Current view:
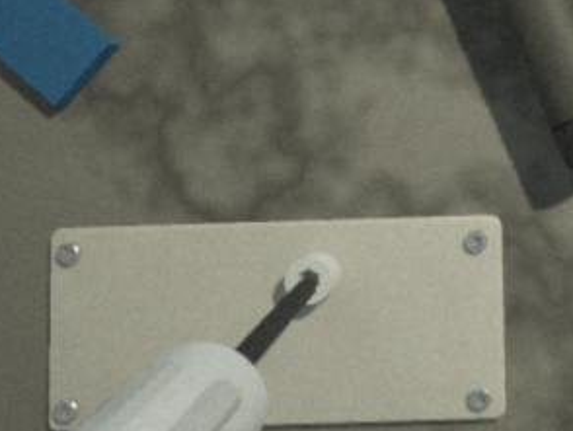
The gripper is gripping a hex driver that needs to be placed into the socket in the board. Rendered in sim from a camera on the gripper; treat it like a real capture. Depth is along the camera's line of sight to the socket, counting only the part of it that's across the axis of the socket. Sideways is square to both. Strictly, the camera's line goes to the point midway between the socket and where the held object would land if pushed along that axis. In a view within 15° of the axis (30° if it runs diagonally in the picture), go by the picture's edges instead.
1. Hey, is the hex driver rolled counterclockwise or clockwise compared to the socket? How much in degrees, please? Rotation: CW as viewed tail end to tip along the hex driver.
2° clockwise

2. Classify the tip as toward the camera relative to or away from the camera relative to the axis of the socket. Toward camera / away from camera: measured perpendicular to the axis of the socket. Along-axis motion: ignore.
Toward

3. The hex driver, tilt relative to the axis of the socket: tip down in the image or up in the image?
Up

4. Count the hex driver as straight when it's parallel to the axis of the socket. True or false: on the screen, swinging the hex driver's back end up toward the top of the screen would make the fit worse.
False

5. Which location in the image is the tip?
(308, 286)

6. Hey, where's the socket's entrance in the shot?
(307, 281)

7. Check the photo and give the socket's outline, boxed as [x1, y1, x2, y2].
[297, 270, 317, 292]

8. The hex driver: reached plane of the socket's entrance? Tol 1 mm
No

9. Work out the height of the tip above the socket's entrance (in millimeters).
6.6

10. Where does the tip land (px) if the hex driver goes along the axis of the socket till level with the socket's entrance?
(319, 279)

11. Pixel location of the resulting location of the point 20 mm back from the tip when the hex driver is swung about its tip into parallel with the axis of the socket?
(267, 310)
